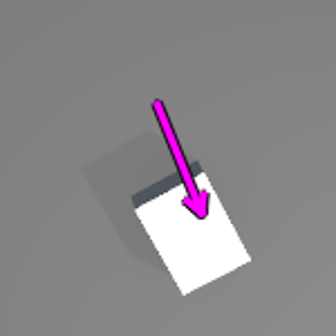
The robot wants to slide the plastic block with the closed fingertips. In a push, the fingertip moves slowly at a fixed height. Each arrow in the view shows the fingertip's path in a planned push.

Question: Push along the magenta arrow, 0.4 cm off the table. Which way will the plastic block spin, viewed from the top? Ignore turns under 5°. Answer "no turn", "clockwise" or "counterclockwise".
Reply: clockwise
